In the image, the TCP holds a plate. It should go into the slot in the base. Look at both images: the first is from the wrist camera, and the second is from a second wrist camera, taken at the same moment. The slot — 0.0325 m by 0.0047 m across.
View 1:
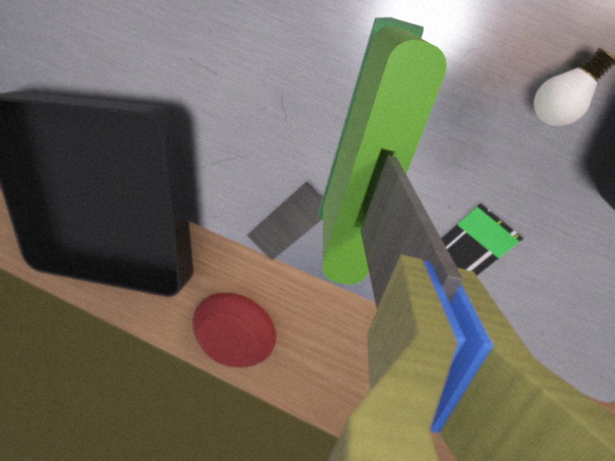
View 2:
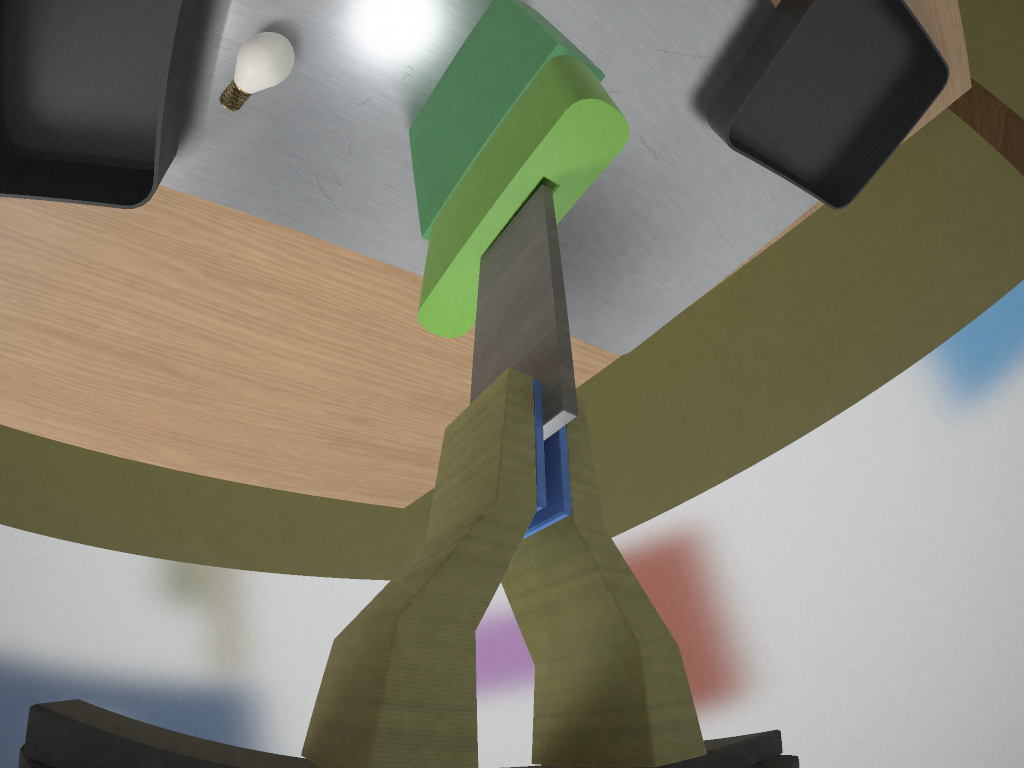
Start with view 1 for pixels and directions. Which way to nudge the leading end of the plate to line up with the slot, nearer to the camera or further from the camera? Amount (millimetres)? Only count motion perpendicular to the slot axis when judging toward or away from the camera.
nearer, 0.6 mm
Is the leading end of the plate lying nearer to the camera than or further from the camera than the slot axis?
further
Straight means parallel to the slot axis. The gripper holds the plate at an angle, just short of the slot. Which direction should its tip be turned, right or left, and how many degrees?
Right, 2 degrees
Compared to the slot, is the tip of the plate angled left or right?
Left.
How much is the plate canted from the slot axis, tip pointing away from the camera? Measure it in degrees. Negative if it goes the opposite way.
+1
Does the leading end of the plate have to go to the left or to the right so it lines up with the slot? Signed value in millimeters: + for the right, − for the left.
-1.2
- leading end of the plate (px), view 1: (377, 195)
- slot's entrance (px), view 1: (373, 191)
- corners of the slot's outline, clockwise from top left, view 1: (381, 149), (394, 152), (366, 230), (354, 227)
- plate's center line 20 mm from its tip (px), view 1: (386, 220)
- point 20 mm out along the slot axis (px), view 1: (379, 217)
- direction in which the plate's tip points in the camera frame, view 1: [0.01, -0.47, 0.88]
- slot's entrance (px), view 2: (517, 222)
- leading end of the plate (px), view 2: (514, 225)
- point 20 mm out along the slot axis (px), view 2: (521, 262)
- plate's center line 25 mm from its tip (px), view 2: (514, 280)
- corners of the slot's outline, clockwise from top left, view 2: (544, 177), (557, 185), (494, 264), (481, 257)
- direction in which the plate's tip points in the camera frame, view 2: [0.00, -0.77, 0.63]
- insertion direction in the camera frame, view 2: [-0.04, -0.76, 0.64]
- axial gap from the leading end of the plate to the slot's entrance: 2.7 mm
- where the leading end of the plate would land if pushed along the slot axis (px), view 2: (513, 220)
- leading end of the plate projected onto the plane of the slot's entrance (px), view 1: (376, 192)
